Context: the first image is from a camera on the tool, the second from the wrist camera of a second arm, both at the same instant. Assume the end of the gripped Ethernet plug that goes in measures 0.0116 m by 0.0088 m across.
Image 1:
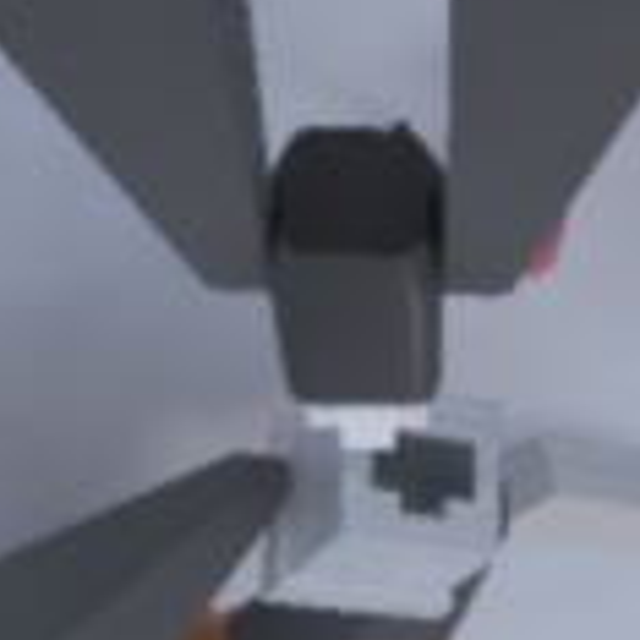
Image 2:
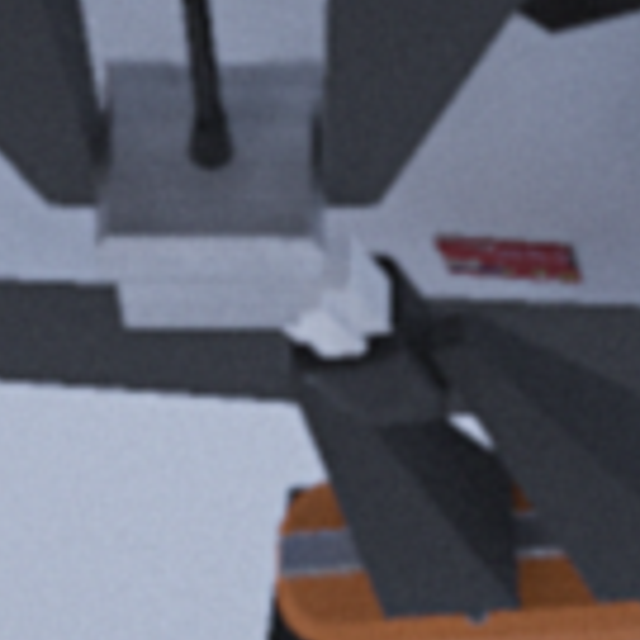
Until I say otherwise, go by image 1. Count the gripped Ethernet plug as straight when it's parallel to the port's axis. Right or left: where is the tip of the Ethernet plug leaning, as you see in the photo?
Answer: right
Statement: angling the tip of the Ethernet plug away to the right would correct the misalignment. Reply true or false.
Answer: false
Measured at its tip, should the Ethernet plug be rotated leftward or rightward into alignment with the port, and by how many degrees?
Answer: Leftward, 21°
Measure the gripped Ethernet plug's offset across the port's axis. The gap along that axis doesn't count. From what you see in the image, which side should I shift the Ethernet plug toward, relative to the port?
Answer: The right
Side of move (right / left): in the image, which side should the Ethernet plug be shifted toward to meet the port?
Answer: Right
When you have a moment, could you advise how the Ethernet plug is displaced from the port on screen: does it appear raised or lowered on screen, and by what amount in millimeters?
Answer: Raised, 2.6 mm
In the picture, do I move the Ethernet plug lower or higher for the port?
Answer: Move it lower in the picture.
